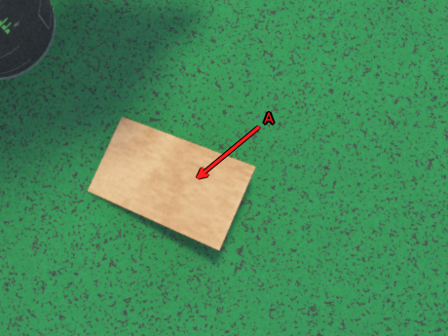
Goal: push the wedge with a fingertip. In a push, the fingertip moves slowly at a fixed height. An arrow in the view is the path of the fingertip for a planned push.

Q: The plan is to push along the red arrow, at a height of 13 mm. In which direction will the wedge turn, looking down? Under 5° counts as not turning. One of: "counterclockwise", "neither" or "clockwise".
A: neither
